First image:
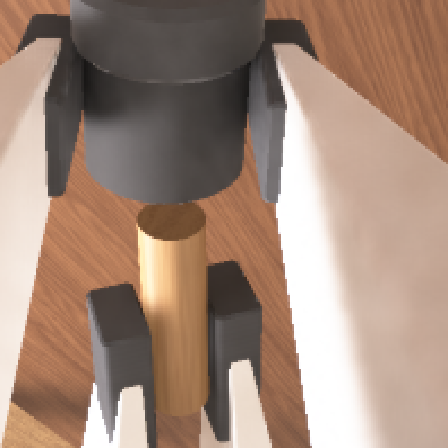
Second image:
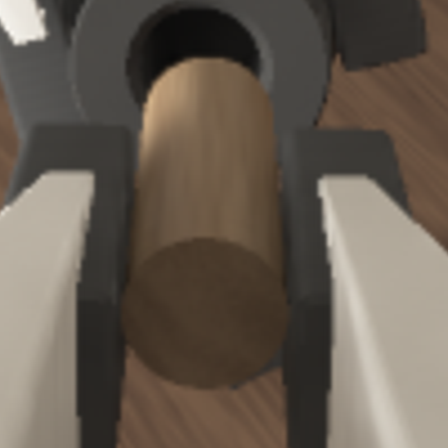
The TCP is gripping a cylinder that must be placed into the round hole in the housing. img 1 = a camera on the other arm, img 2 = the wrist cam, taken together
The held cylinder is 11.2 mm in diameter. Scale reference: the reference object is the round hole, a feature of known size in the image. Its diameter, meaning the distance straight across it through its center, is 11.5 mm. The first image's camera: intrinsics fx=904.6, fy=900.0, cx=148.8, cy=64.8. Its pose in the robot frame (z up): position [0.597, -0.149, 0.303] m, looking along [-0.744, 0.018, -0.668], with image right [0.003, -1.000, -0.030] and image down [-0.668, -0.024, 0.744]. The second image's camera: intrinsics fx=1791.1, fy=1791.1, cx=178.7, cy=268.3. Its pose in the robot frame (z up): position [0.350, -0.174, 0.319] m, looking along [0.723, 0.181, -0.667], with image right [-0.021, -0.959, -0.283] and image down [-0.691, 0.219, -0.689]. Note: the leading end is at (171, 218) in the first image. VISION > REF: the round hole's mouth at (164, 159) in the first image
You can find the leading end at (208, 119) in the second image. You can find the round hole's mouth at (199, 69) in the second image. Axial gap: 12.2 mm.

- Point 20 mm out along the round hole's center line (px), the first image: (161, 260)
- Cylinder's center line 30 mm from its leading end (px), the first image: (176, 353)
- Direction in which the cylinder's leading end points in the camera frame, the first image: [-0.04, -0.88, -0.47]
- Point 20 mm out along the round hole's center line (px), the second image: (182, 141)
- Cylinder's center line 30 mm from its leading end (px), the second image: (205, 257)
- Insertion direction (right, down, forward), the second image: [0.08, -0.40, 0.91]
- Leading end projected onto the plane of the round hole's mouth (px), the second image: (217, 77)
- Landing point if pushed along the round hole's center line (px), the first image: (173, 155)

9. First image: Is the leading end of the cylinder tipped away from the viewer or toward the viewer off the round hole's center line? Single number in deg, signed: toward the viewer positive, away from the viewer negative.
1
